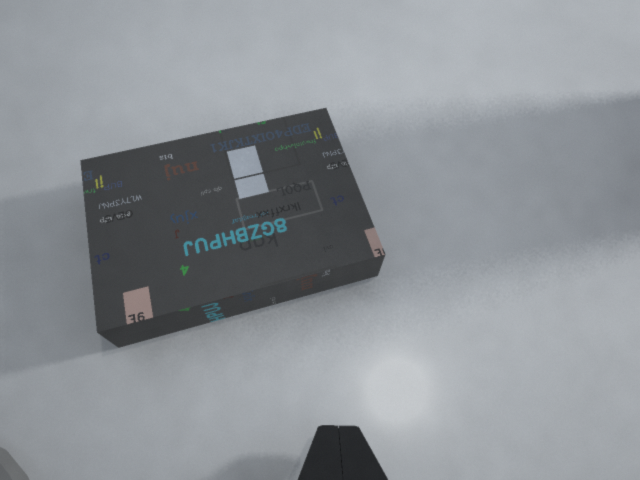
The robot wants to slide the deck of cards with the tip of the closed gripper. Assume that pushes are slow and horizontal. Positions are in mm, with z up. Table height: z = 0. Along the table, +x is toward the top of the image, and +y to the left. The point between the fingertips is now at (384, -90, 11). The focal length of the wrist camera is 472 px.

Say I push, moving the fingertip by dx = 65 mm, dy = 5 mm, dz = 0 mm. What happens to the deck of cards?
It slides, and turns counterclockwise by about 15° (seen from above).
